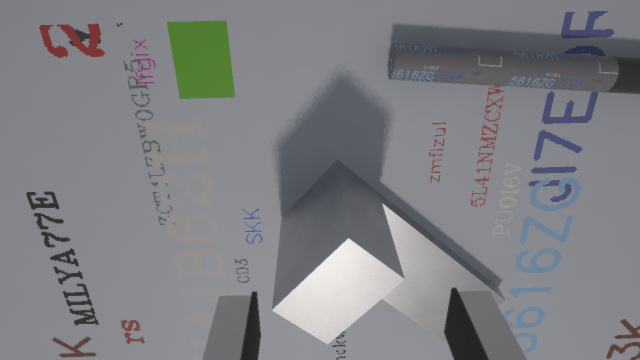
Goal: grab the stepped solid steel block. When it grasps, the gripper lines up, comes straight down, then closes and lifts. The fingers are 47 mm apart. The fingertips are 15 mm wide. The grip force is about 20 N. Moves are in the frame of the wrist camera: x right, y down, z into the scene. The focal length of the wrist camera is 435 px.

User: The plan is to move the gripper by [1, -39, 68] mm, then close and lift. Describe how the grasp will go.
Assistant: The fingers miss it, and close on air.

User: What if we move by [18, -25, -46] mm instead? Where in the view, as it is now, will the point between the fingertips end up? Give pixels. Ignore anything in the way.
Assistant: [501, 233]

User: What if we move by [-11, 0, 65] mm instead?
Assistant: [313, 262]

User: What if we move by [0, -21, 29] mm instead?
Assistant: [346, 218]

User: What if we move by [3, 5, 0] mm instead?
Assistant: [364, 332]
